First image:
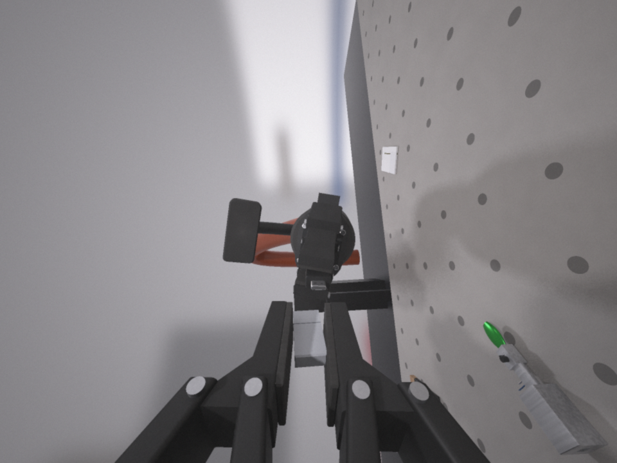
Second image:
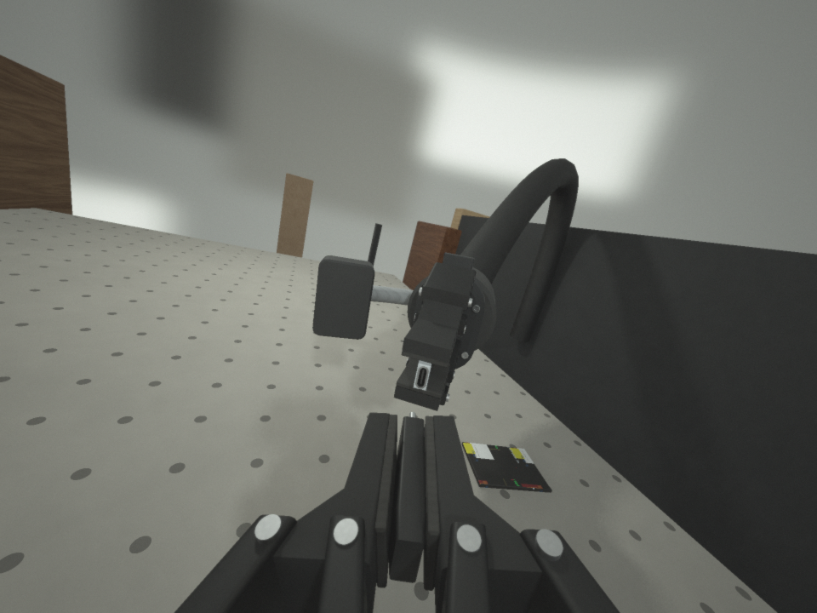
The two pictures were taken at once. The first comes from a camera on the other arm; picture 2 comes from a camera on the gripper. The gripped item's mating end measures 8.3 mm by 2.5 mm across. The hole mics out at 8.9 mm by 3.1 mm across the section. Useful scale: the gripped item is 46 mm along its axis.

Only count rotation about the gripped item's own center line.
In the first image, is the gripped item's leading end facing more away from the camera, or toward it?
Toward

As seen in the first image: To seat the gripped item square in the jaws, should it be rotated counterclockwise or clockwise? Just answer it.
Clockwise
